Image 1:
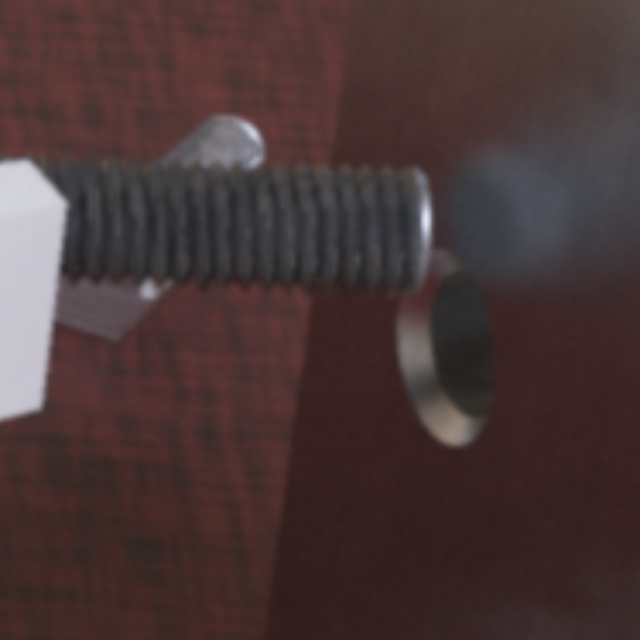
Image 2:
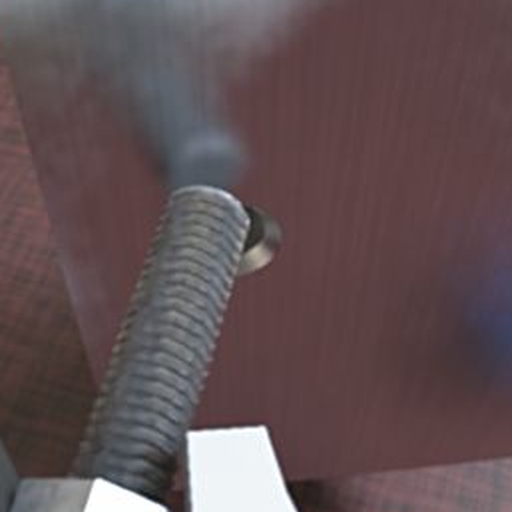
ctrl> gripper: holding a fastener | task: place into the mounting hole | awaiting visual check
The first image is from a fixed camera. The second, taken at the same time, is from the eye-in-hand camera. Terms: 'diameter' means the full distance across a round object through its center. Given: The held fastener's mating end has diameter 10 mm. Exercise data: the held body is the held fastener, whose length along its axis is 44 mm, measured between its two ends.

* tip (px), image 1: x=417, y=232
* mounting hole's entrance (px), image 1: x=445, y=347
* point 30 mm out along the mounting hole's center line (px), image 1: x=86, y=393
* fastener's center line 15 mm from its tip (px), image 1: x=219, y=225
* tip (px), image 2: x=208, y=213
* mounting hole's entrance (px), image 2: x=221, y=243
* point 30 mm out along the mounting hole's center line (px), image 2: x=243, y=464
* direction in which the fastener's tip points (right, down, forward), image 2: [0.26, -0.82, 0.52]
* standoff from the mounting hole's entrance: 3.0 mm
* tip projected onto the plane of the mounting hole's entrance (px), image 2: x=206, y=194
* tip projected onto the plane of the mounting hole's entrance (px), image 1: x=452, y=228

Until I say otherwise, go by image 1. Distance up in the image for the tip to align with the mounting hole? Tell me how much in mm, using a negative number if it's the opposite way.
-8.8

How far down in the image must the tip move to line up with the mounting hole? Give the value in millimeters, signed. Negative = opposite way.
8.8

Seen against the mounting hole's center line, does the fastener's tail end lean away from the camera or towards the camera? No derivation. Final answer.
away

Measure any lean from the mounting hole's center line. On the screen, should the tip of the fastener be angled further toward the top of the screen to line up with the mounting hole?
Yes

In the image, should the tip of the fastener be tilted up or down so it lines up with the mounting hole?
up

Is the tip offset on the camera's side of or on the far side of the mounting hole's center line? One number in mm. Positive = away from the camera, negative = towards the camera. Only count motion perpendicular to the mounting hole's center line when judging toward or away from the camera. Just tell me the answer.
-3.4

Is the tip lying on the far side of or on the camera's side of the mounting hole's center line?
camera's side

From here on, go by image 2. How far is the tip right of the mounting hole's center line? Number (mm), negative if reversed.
-1.3
